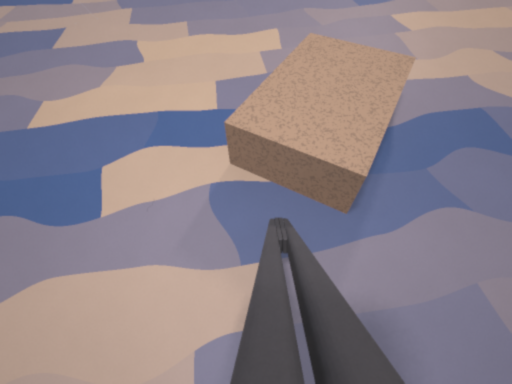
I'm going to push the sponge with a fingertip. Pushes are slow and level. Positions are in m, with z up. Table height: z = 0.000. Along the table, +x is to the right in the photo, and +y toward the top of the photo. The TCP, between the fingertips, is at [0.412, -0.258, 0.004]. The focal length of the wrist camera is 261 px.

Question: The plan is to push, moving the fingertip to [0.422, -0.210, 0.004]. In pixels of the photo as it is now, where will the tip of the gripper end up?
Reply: [290, 150]

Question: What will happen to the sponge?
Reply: It slides, and turns clockwise by about 5° (seen from above).

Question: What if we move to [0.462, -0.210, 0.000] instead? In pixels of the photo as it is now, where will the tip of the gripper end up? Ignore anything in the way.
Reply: [356, 155]

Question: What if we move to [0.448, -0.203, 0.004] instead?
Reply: [333, 141]
